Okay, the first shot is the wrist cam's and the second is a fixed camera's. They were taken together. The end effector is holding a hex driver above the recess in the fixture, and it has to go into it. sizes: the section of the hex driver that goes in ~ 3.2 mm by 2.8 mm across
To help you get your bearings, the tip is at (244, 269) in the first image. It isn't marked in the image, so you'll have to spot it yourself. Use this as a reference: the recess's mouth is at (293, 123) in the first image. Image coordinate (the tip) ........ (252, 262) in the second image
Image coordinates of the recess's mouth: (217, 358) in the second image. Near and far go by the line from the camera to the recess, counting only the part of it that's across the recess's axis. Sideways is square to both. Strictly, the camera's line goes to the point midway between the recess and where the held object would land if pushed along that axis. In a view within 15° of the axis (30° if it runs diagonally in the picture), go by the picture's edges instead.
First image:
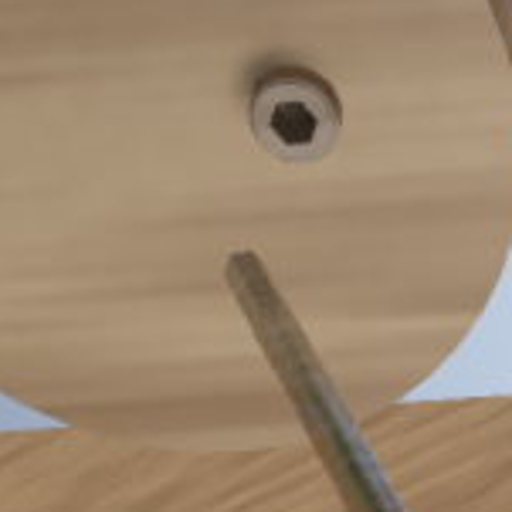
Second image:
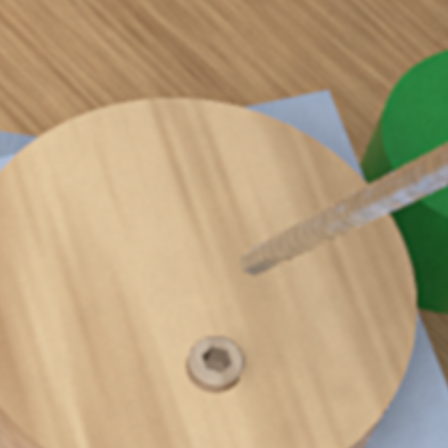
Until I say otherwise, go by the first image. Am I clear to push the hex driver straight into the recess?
Not yet. Tilt the hex driver's rear end 18.3° left and 12.2° away from the camera, pivoting on its tip. Turn it 3.1° counterclockwise, as seen from its rear end. Then guide it straight in.
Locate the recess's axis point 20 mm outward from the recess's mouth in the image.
(254, 237)
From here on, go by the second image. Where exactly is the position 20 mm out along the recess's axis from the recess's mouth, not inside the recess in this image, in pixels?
(243, 283)
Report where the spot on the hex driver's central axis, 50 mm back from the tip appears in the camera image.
(413, 181)
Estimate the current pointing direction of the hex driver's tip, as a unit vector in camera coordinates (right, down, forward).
[-0.04, 0.06, 1.00]
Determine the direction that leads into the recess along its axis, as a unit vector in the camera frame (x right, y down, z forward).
[0.05, 0.41, 0.91]
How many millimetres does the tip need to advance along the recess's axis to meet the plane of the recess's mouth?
25.2 mm
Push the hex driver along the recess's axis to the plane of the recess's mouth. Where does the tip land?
(217, 359)
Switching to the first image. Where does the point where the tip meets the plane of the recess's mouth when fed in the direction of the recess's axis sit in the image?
(294, 123)
